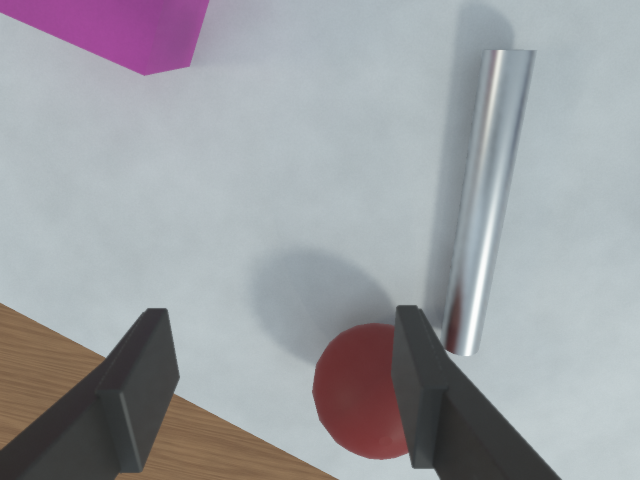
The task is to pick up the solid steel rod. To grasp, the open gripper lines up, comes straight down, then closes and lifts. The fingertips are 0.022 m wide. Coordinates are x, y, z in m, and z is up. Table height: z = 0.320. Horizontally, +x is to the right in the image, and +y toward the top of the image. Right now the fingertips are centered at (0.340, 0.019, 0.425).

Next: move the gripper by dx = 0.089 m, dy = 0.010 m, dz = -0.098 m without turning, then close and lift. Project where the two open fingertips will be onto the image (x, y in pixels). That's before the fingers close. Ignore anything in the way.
(415, 199) and (545, 197)

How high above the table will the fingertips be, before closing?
0.007 m

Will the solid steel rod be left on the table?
No.

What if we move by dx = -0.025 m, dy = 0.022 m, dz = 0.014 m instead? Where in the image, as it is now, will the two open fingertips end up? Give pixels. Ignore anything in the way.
(40, 306) and (304, 302)

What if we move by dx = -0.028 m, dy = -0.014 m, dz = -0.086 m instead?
(172, 253) and (303, 252)

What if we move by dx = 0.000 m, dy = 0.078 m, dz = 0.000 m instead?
(124, 48) and (418, 45)
